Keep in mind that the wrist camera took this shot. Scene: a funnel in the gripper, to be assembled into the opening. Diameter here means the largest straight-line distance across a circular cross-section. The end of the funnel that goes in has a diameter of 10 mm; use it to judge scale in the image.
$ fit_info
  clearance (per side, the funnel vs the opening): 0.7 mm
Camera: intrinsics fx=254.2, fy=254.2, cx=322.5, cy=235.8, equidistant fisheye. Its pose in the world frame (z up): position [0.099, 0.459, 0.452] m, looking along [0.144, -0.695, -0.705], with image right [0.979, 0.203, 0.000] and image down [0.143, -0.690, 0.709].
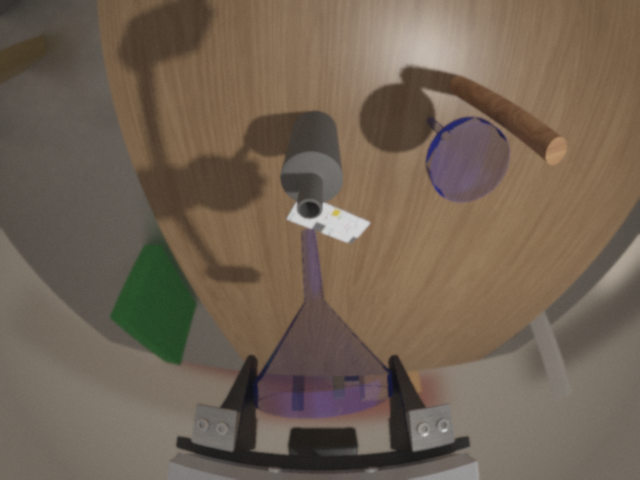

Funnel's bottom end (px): [308, 232]
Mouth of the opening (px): [309, 209]
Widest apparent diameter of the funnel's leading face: 15 px
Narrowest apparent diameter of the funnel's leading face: 6 px
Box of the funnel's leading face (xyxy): [300, 228, 315, 235]
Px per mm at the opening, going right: 1.9
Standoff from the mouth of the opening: 9.6 mm
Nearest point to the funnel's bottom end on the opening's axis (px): [308, 221]
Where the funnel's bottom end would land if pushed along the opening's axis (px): [309, 220]

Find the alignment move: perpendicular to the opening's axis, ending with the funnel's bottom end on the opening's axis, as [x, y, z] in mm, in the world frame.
[-0.9, 7.3, 0.0]

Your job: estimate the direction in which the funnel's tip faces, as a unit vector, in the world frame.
[-0.17, 0.33, -0.93]

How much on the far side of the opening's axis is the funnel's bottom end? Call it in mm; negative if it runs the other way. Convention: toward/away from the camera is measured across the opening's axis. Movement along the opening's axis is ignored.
7.4

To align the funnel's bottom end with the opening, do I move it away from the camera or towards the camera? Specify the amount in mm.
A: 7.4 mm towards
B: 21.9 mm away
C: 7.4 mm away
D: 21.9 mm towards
A

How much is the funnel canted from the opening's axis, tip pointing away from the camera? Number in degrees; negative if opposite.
-21

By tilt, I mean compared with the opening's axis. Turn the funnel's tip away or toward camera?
away

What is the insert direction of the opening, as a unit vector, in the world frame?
[0.00, 0.00, -1.00]

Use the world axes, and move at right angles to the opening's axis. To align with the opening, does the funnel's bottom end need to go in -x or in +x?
-x

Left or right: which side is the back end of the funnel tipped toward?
Right
